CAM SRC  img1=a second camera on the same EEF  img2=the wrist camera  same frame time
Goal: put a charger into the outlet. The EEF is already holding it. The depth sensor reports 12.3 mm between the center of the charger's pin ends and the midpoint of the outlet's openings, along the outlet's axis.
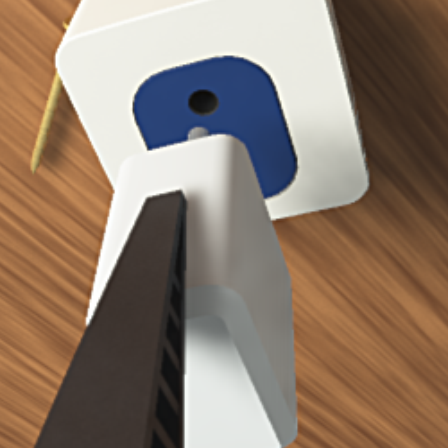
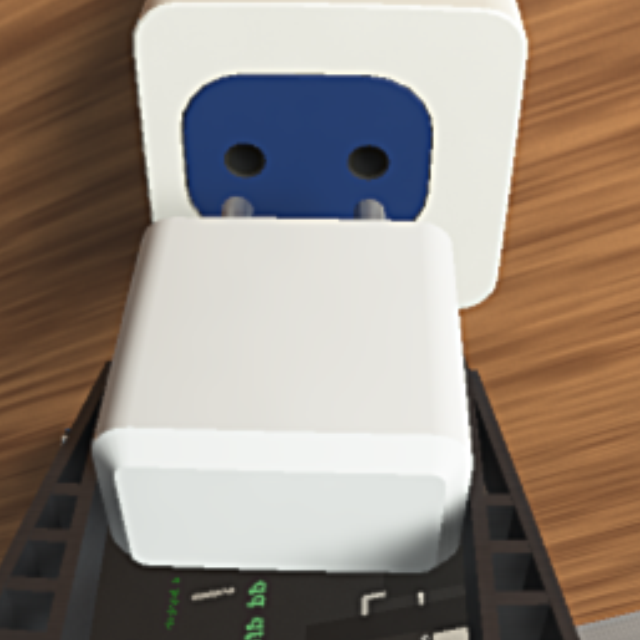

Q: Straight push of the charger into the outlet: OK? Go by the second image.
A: Yes. It's lined up and straight, so push it straight in.
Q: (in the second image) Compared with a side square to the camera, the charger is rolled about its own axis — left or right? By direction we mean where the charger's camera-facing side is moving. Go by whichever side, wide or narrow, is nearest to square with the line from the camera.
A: left
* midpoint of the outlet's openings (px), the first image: (216, 139)
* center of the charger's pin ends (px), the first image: (214, 172)
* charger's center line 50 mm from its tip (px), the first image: (201, 364)
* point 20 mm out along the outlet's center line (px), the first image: (212, 196)
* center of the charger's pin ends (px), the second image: (303, 208)
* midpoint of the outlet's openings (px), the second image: (306, 161)
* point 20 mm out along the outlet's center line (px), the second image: (300, 240)
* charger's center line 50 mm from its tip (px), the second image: (284, 475)
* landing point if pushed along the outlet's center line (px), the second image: (306, 161)
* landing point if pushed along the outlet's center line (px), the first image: (216, 139)
